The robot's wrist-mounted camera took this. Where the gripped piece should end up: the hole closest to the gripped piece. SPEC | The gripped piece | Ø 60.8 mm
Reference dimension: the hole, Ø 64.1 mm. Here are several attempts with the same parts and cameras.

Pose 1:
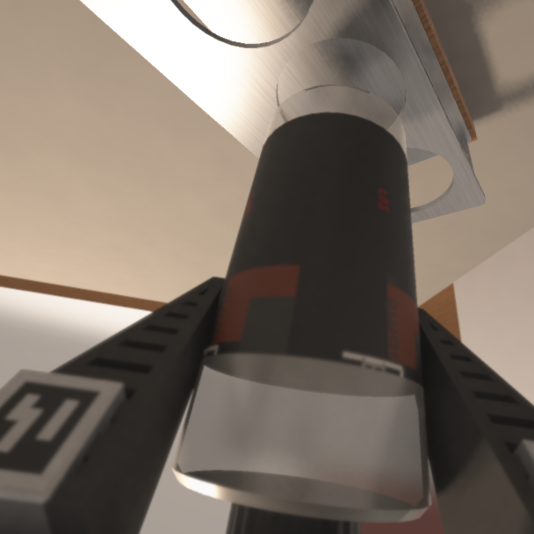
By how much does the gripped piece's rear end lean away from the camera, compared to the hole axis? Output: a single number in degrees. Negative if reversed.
0
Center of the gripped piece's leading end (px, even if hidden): [335, 142]
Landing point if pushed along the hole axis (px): [339, 103]
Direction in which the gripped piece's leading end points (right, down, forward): [0.11, -0.82, 0.56]
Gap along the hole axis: 28.1 mm

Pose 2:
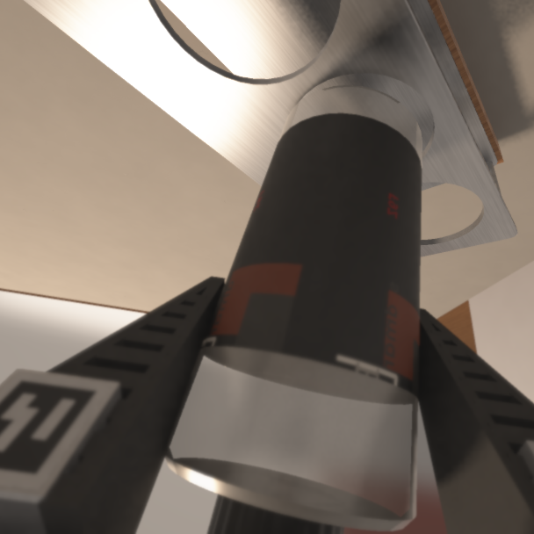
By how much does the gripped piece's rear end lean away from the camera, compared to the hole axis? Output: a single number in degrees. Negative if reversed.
0
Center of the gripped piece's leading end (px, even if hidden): [350, 143]
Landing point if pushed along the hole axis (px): [351, 139]
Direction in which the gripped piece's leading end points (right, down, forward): [0.20, -0.81, 0.54]
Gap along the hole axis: 2.9 mm

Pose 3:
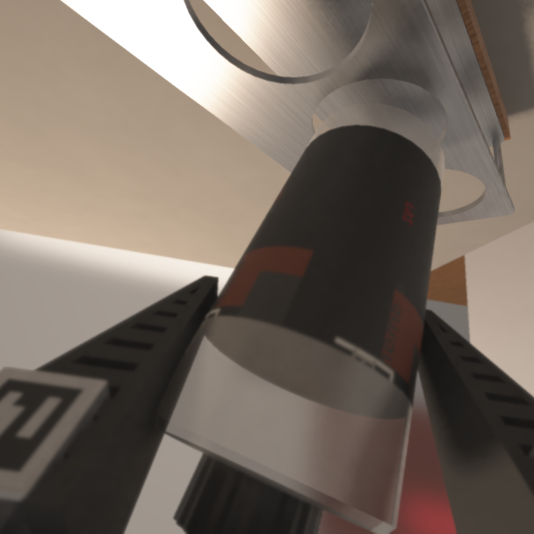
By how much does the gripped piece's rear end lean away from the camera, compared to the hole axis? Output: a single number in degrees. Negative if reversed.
-17
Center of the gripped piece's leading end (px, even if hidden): [374, 161]
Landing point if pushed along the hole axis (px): [376, 131]
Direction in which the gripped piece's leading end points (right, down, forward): [0.34, -0.72, 0.61]
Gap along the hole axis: 17.7 mm

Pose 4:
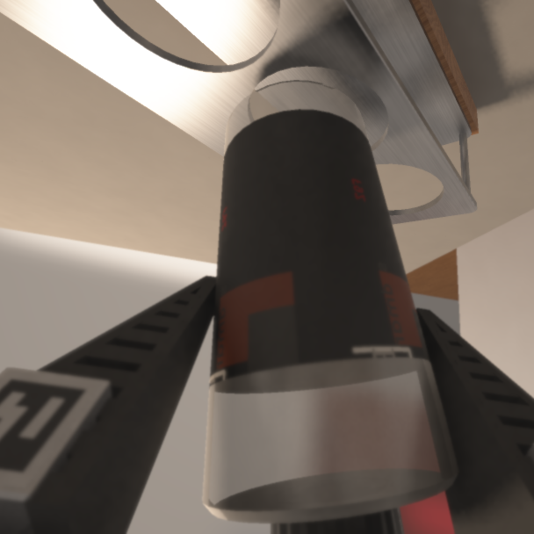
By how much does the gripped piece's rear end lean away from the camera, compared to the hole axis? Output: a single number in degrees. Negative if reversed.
-11
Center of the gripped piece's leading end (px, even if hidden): [295, 138]
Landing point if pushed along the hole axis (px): [298, 121]
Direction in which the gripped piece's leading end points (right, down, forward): [-0.10, -0.84, 0.54]
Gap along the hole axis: 9.4 mm

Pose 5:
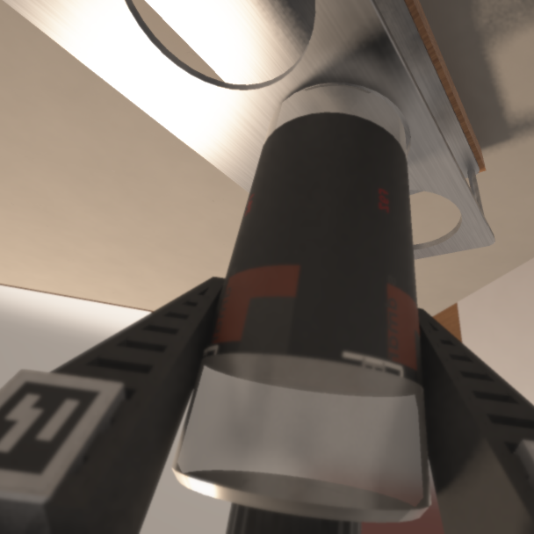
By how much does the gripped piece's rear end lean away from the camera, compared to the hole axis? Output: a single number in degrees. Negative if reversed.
0
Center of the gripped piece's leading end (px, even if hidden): [335, 142]
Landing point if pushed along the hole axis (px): [335, 141]
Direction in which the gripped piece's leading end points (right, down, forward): [0.11, -0.82, 0.56]
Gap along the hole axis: 0.5 mm

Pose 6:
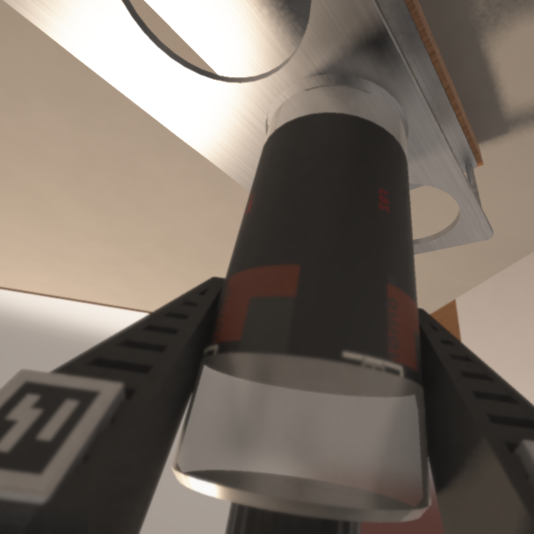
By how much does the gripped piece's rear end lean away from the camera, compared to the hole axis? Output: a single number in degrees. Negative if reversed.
0
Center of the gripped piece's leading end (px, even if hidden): [335, 142]
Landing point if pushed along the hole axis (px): [335, 140]
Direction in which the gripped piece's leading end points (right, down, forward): [0.12, -0.82, 0.56]
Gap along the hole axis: 1.9 mm

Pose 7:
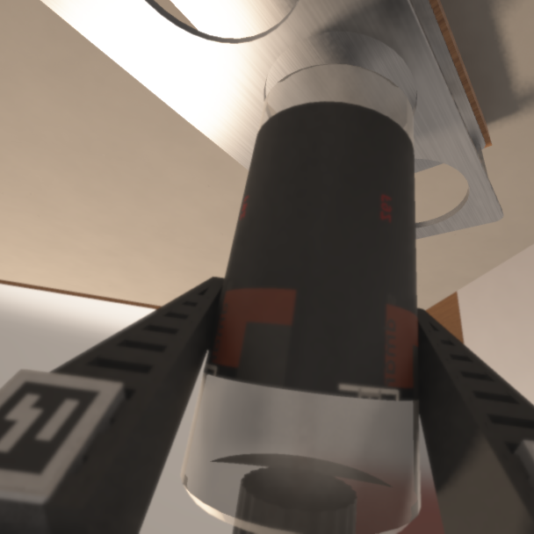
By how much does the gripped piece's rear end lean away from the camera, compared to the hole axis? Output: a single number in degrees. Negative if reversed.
9
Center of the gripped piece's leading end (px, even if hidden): [336, 122]
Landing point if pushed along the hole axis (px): [337, 110]
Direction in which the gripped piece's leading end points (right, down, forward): [0.11, -0.91, 0.40]
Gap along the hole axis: 7.6 mm

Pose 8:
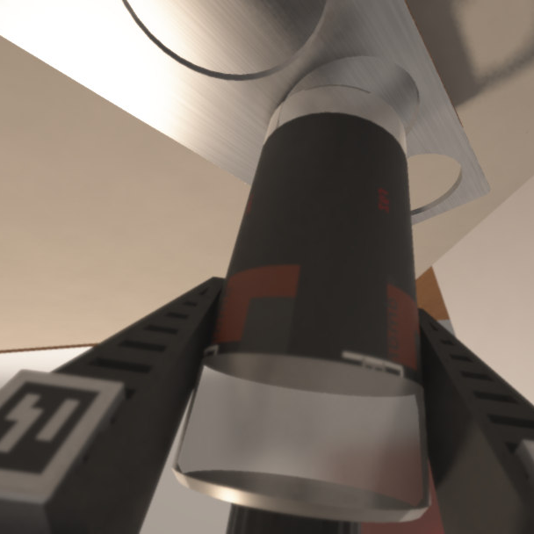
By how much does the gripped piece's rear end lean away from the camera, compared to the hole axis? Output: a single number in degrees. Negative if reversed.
-5
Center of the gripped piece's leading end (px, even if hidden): [335, 142]
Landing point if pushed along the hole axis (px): [332, 129]
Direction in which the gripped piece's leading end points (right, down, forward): [0.11, -0.82, 0.56]
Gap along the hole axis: 8.3 mm
